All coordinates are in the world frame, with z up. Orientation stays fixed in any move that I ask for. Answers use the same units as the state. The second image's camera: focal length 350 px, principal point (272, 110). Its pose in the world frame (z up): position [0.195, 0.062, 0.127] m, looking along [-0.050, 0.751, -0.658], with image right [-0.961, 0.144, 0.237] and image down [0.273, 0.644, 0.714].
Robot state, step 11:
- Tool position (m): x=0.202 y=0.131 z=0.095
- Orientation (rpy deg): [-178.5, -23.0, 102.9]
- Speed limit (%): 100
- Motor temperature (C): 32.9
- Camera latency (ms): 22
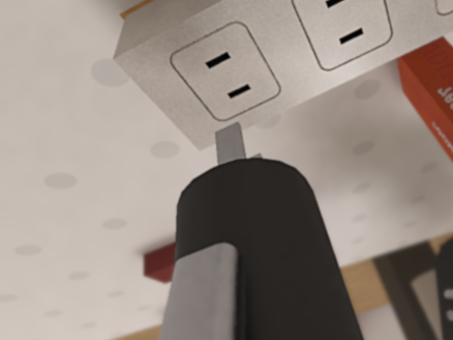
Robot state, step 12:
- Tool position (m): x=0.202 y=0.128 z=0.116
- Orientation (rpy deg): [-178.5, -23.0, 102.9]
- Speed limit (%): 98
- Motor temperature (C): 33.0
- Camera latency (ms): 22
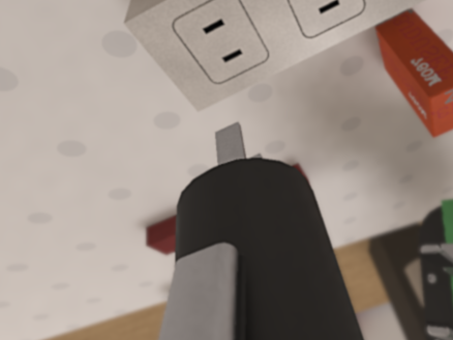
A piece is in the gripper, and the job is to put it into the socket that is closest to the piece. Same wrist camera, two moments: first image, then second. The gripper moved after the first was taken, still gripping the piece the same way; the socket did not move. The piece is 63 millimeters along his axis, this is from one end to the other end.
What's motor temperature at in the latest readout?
33.0 C
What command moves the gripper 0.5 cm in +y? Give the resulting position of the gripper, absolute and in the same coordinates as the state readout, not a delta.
x=0.202 y=0.133 z=0.116
